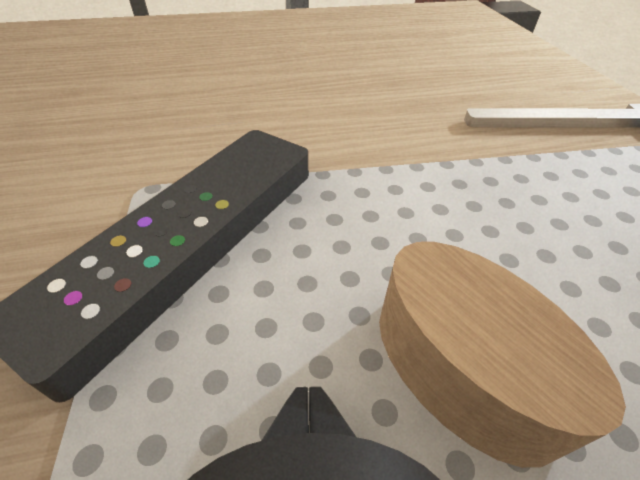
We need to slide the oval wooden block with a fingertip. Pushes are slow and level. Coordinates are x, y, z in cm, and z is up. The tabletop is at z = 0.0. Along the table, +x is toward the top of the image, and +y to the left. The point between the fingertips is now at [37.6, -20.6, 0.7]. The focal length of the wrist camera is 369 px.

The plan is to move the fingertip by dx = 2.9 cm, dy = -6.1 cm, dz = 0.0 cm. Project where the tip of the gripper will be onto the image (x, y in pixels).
[446, 328]

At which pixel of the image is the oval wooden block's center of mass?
[475, 346]

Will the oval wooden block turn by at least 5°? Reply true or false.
true
